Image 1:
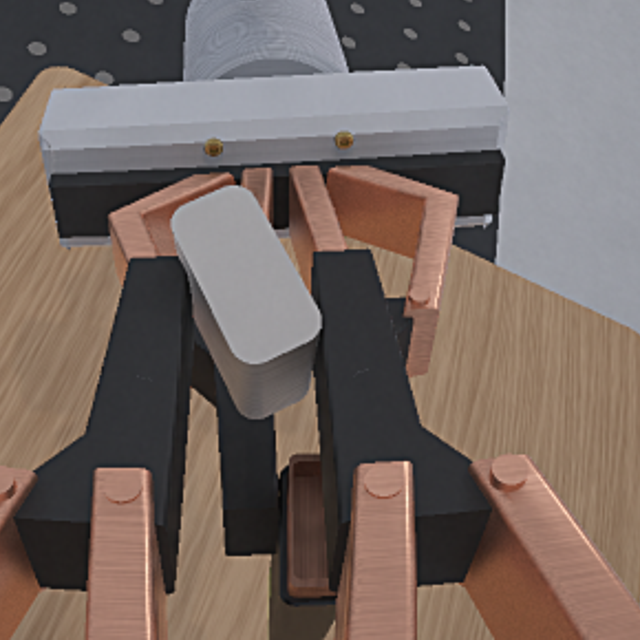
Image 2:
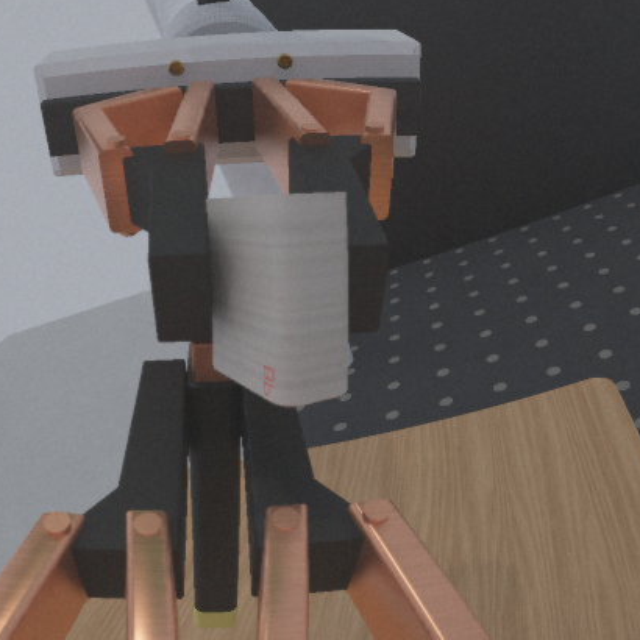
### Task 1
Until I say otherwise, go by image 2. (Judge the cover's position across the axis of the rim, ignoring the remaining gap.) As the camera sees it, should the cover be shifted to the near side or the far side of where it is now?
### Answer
the far side
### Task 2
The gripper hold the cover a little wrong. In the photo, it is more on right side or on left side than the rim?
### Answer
Right side
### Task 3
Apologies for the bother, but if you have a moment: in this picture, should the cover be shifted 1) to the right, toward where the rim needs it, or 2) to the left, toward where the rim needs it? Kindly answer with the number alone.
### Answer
2
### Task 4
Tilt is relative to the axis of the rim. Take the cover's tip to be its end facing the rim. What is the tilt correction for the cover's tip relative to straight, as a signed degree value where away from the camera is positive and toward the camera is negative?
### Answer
+9°
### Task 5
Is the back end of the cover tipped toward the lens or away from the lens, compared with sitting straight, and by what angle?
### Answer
Away from the lens, 9°
